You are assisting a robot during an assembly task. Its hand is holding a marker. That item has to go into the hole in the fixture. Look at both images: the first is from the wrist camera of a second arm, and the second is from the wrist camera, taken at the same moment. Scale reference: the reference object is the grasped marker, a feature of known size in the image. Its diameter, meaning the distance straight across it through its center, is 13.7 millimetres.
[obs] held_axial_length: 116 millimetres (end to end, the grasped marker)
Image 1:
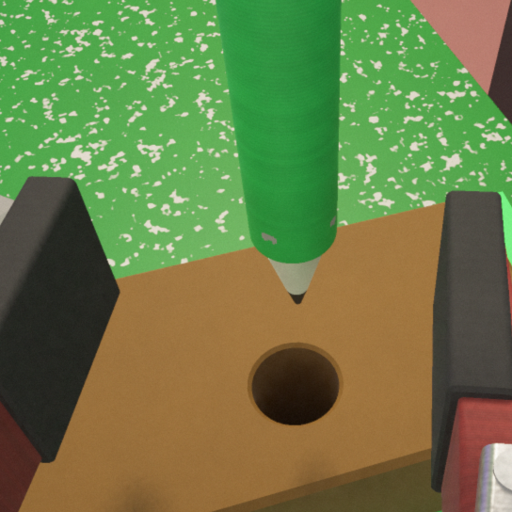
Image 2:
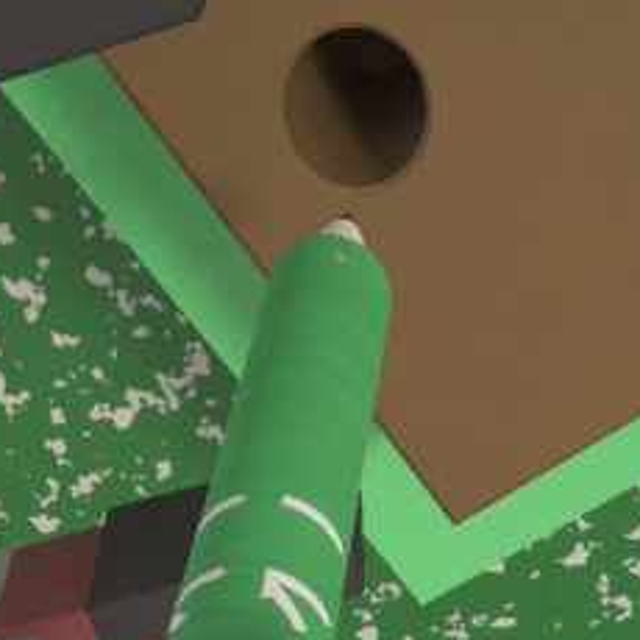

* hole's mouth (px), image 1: (295, 383)
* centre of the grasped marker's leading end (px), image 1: (297, 301)
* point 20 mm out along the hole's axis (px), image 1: (291, 334)
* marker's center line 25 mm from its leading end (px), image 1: (291, 207)
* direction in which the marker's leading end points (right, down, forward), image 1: [0.00, 0.52, 0.85]
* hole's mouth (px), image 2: (353, 113)
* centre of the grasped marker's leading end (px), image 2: (347, 218)
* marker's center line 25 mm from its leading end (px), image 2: (324, 320)
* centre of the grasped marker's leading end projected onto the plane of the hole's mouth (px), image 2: (368, 121)
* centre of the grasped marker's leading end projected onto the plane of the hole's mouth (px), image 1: (302, 377)
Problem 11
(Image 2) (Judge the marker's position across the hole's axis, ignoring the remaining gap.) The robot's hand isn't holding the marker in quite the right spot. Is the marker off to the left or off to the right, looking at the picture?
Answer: It's off to the right.
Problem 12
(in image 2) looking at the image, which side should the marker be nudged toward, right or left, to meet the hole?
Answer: left
